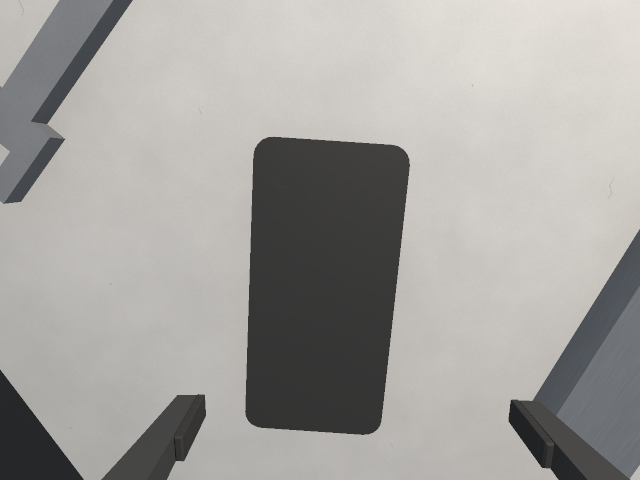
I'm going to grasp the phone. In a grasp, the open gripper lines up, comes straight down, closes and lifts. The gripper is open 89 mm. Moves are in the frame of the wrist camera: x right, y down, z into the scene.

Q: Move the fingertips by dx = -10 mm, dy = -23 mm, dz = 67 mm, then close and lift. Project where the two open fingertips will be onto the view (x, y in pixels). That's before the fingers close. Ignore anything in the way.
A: (228, 292) and (415, 295)

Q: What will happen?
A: It's held firmly, and lifts cleanly.

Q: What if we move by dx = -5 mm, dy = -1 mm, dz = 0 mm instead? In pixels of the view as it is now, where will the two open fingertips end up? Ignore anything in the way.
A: (187, 399) and (490, 405)
